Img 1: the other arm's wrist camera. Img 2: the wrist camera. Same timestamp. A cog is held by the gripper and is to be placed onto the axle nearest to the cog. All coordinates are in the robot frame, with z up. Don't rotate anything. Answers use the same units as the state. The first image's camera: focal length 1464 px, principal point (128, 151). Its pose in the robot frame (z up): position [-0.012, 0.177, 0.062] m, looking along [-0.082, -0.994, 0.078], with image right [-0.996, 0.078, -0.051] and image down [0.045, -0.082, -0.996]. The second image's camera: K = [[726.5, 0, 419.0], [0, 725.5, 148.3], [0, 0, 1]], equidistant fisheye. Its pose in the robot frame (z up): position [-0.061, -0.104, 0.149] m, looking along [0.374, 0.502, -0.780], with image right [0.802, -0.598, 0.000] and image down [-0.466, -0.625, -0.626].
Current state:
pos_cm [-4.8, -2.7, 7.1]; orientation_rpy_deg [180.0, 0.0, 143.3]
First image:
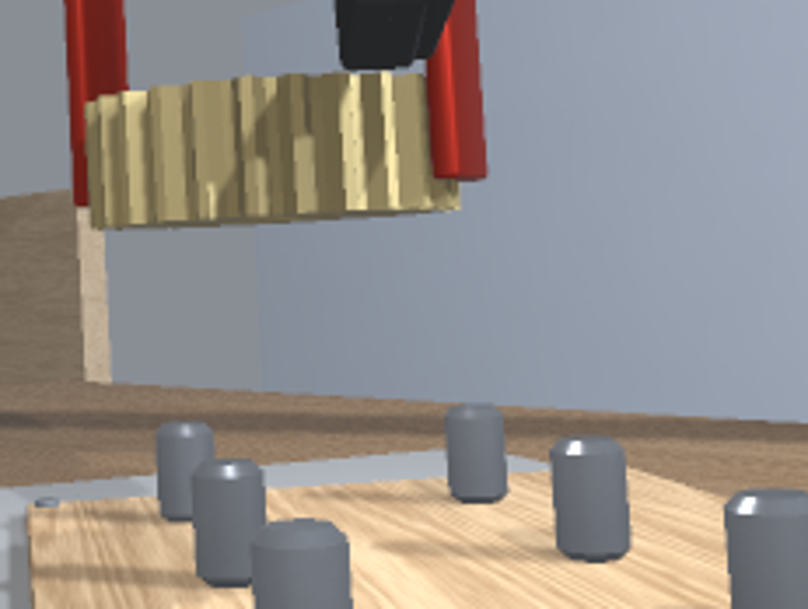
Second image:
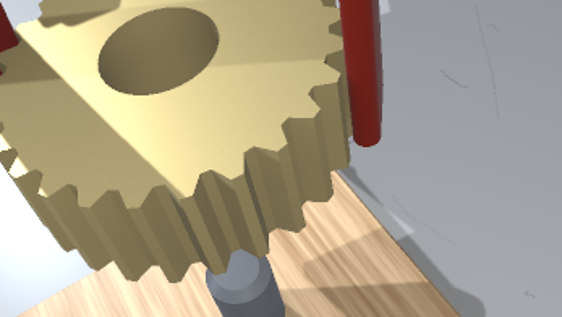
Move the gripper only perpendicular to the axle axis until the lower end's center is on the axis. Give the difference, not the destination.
[-0.1, 0.1, 0.0]
